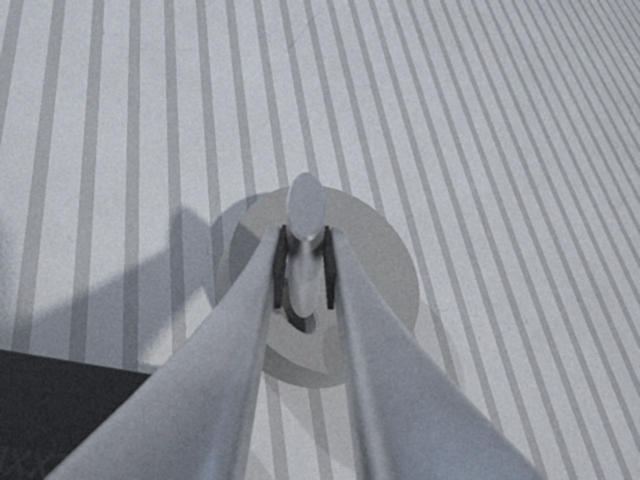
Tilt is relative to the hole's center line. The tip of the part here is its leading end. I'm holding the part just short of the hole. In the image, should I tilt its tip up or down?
Up

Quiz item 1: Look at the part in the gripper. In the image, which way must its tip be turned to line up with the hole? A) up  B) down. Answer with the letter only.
A

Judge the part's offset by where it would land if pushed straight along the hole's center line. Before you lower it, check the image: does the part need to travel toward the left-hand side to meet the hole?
No

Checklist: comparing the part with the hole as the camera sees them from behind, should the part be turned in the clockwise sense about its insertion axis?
No

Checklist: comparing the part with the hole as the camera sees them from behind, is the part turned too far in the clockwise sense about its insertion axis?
Yes

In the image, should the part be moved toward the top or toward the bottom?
Bottom

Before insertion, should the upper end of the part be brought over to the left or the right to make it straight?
right

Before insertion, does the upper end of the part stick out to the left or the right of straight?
left

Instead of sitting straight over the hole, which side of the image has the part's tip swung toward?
Right
